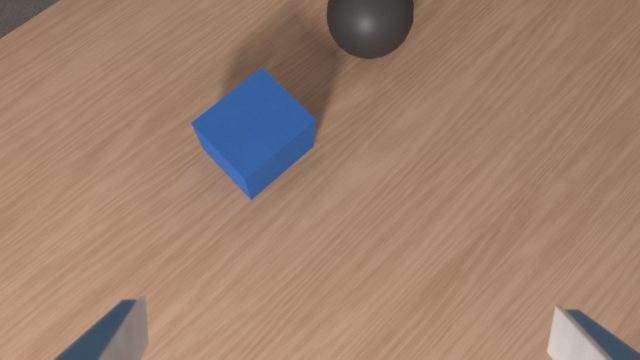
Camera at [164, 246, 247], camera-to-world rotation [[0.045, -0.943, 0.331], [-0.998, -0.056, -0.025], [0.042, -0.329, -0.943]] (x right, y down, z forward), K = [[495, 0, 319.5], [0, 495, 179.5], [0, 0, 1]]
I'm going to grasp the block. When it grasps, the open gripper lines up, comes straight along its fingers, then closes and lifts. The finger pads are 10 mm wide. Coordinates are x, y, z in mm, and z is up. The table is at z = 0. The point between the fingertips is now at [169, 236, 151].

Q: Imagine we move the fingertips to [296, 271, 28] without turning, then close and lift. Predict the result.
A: It slips out of the fingers as they lift.

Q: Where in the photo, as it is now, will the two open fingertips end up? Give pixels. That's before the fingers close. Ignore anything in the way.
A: [187, 70] and [337, 76]

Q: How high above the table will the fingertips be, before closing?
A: 28 mm
